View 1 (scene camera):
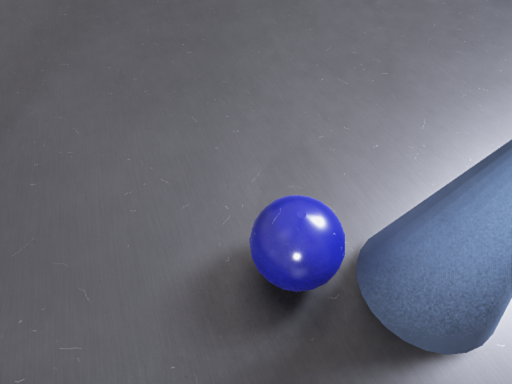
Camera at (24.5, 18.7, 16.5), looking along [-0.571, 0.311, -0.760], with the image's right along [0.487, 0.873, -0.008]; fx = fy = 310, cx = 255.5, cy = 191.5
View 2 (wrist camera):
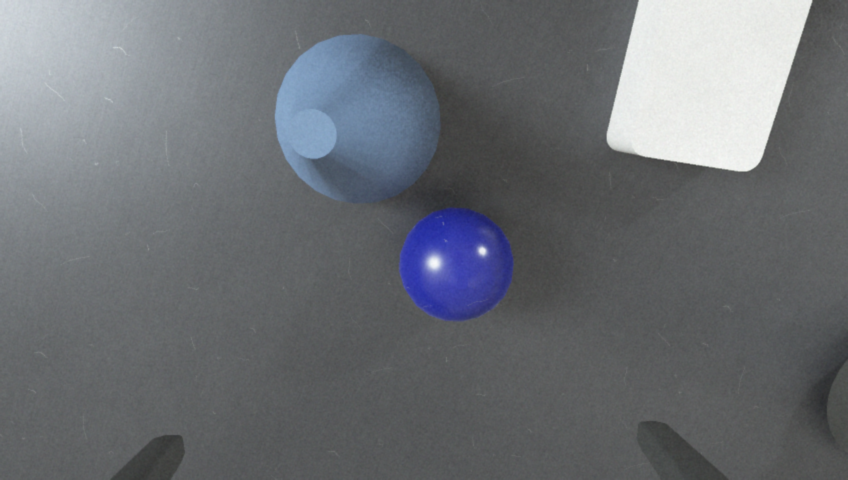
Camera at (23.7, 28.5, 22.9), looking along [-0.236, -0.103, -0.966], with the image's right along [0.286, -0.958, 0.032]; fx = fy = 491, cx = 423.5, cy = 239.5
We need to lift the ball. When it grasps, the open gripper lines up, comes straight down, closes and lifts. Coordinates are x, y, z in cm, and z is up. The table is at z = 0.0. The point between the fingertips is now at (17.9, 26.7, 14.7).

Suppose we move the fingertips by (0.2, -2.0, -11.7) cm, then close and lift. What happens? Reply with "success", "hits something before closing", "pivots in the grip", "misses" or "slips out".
success
